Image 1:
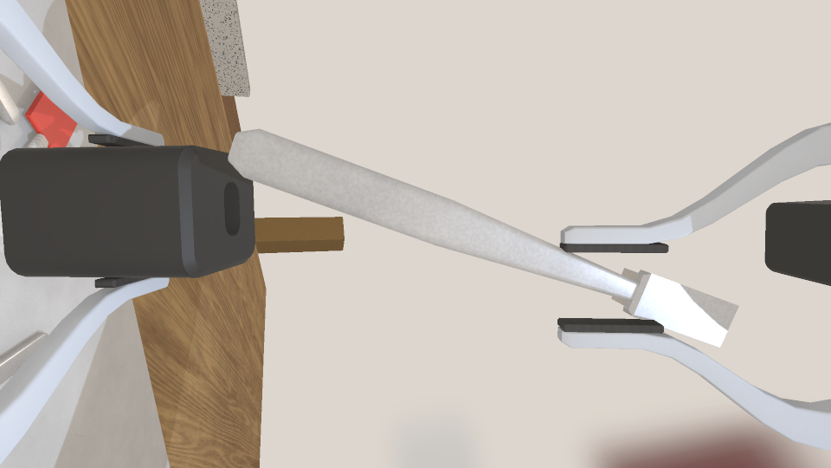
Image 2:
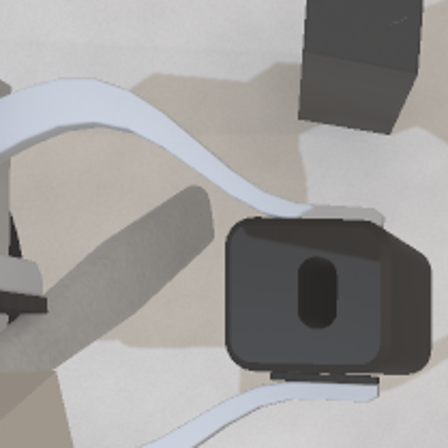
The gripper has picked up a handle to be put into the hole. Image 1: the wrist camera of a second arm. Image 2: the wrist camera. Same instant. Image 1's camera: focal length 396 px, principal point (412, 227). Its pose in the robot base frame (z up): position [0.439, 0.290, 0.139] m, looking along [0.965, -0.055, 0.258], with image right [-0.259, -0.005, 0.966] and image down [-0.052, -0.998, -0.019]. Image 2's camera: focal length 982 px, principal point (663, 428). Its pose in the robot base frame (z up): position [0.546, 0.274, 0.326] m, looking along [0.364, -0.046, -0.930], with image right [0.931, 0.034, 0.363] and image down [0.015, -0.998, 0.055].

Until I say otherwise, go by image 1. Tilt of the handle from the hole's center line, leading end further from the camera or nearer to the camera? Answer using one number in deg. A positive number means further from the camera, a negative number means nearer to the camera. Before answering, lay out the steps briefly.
If it were straight, the handle would be seen about 62° from end-on
It's seen about 70° from end-on
Its tail end leans 70 - 62 = 8° further from the camera, so its leading end points nearer to the camera
Final answer: -8

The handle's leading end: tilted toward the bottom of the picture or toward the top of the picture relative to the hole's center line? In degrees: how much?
up, 21 degrees

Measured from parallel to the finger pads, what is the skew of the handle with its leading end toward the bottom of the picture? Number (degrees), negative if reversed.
-21

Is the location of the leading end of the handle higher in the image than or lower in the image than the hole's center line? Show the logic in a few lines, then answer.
Leading end at (233, 146), hole at (232, 208)
Gap along the axis ≈ 10.3 mm
Pushed straight in, it lands at (187, 147)
Its miss has a component of 61.5 px toward the top of the picture
Scale that way ≈ 4.23 px/mm
Offset = 61.5 / 4.23 = 14.5 mm
Final answer: higher

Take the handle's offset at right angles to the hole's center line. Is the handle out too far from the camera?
No

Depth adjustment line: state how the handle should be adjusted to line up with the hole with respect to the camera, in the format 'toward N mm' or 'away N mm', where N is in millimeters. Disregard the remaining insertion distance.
away 16.8 mm

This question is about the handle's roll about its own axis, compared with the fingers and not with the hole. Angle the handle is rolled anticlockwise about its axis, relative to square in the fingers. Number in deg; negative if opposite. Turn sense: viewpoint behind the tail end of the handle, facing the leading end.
+1

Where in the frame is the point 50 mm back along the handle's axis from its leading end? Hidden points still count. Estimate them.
(450, 225)

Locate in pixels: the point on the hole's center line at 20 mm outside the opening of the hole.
(307, 208)

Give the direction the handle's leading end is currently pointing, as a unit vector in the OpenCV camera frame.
[-0.94, -0.33, -0.10]

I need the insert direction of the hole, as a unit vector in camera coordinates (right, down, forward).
[-1.00, 0.00, 0.07]

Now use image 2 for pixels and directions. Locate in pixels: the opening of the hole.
(317, 292)

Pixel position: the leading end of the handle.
(204, 211)

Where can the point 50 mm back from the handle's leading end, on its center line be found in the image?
(115, 281)

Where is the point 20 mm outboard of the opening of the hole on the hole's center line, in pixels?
(282, 282)

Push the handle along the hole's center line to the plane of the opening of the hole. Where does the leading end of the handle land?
(226, 220)
